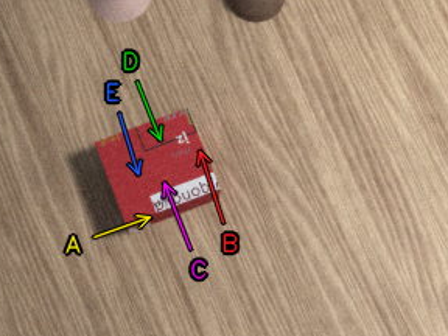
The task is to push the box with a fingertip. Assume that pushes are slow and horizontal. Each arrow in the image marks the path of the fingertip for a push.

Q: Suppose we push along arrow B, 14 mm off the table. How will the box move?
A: It slides, and turns counterclockwise by about 40° (seen from above).
